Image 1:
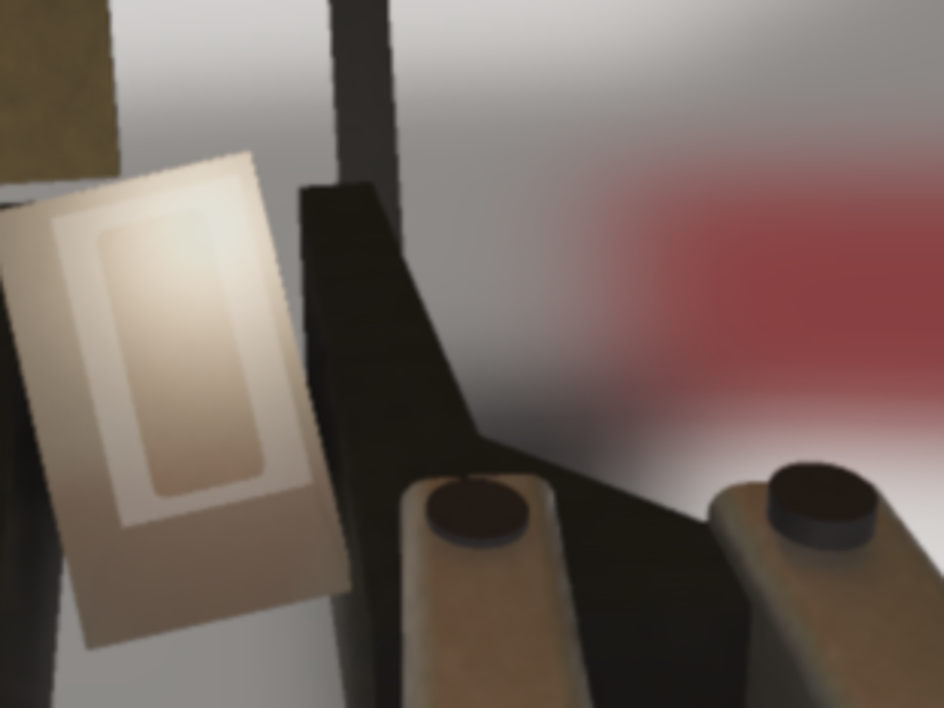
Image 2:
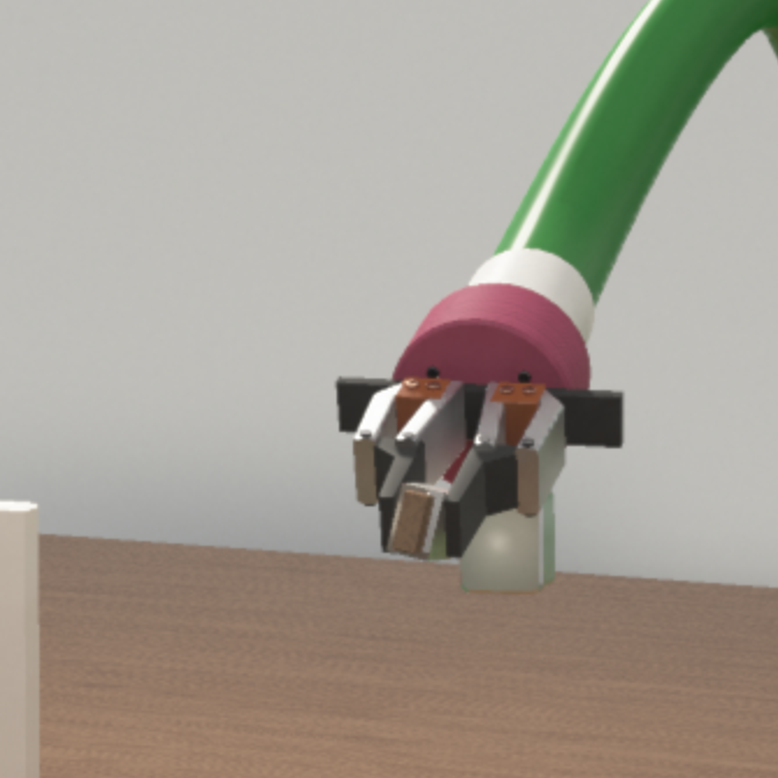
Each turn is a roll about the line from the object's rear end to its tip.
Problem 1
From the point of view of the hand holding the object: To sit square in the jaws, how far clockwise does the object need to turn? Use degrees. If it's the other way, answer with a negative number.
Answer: 10.0
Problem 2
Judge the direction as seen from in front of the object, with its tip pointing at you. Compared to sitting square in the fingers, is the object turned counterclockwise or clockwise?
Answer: clockwise
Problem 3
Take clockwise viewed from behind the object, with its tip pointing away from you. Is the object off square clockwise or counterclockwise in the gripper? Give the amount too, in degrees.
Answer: counterclockwise, 10.0°
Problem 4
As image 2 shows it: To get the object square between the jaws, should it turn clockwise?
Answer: no
